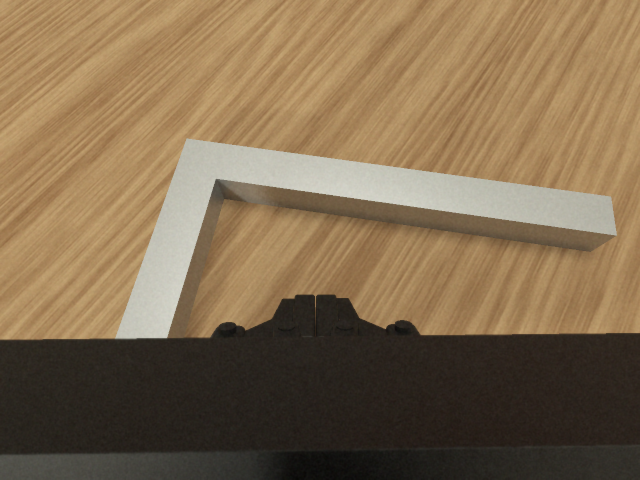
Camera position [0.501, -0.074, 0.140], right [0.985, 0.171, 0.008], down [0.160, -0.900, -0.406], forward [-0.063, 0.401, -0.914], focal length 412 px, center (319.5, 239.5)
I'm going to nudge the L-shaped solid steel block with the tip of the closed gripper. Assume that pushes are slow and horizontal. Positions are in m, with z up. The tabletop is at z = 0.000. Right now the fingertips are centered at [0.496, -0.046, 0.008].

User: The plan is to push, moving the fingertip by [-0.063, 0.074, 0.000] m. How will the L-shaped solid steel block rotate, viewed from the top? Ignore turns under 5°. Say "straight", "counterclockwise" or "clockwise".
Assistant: clockwise
